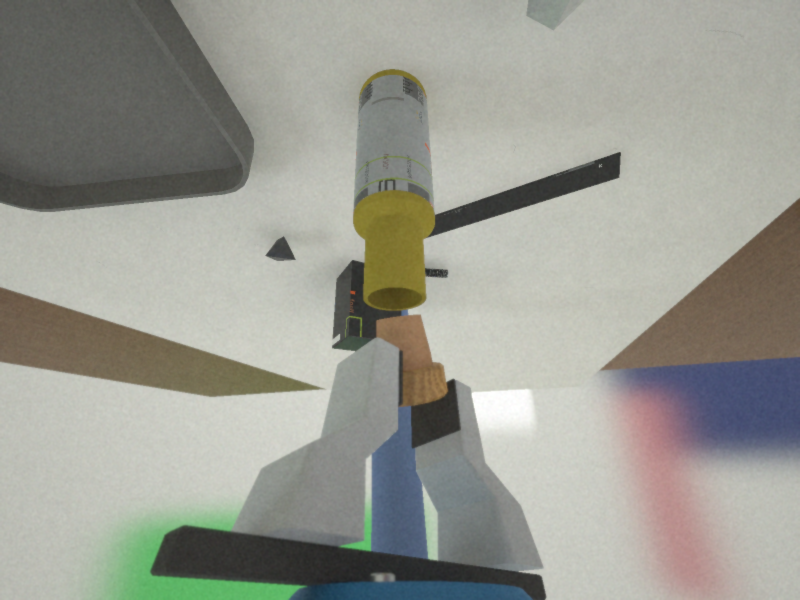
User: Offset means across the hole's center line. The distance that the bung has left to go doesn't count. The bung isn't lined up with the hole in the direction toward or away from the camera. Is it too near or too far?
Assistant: Too far
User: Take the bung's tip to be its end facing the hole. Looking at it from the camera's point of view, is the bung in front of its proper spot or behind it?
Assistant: behind
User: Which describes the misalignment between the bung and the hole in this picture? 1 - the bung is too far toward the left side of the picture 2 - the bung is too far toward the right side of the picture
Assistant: 2
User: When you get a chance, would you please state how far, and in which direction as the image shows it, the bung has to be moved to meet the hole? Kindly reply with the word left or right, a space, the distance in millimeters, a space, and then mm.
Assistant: left 1 mm
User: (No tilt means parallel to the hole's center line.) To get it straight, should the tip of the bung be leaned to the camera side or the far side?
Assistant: Lean it 18° to the far side.
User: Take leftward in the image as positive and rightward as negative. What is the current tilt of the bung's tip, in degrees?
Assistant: 7°
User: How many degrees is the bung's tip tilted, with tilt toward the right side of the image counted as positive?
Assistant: -7°
